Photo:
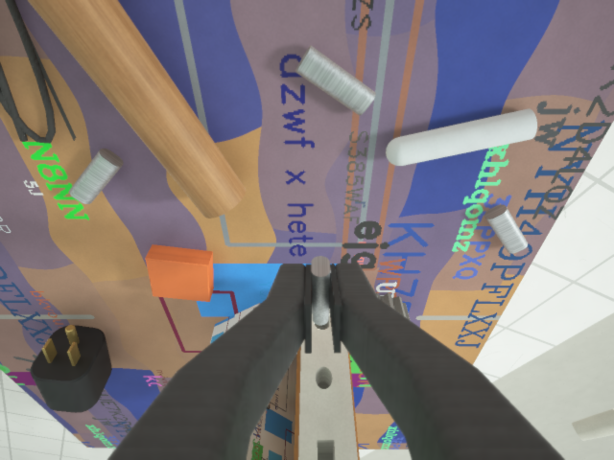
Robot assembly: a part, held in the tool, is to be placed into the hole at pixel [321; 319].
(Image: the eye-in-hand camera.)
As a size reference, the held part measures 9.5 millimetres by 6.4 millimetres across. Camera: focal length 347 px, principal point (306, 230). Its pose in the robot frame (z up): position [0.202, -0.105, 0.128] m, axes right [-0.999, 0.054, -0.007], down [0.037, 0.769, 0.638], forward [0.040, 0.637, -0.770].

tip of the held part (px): (320, 314)
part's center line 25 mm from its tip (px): (320, 270)
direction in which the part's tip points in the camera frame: [0.02, 0.76, 0.65]
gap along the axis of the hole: 21.1 mm
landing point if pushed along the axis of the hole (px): (319, 345)
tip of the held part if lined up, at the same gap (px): (322, 289)

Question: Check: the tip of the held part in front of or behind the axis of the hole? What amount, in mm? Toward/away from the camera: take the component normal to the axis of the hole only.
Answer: in front, 12.9 mm

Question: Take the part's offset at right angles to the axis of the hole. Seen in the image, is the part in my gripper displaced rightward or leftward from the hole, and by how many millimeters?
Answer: Leftward, 0.7 mm

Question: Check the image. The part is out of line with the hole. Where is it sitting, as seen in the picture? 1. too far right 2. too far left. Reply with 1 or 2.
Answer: 2

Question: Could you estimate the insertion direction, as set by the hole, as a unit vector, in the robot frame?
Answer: [0.04, 1.00, 0.00]

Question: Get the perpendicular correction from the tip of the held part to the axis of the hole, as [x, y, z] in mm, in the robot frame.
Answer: [-1.2, 0.0, -12.9]

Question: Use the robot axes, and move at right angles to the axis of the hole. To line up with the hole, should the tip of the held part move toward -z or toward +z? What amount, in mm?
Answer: -z, 12.9 mm

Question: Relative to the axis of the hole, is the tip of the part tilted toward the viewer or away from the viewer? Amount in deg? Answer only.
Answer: away, 1°

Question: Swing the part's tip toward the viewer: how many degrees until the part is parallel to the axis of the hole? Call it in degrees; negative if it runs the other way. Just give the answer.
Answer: 1

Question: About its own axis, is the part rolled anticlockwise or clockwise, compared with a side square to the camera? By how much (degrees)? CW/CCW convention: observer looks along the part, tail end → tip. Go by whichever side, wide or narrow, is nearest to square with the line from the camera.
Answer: anticlockwise, 2°

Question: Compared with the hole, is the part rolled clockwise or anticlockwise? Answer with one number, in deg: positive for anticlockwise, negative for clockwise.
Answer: 0

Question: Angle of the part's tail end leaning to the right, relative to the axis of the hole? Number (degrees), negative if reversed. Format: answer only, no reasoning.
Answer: 0
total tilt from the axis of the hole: 1°
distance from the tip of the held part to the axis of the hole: 12.9 mm
